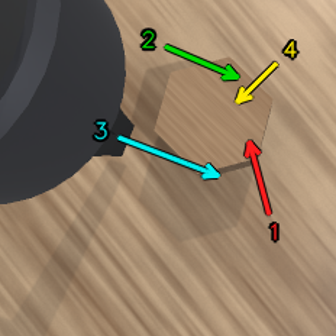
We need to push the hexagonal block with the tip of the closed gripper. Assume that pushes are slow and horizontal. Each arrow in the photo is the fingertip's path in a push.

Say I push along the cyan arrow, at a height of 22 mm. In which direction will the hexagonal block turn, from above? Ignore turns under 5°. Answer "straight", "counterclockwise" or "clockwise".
counterclockwise
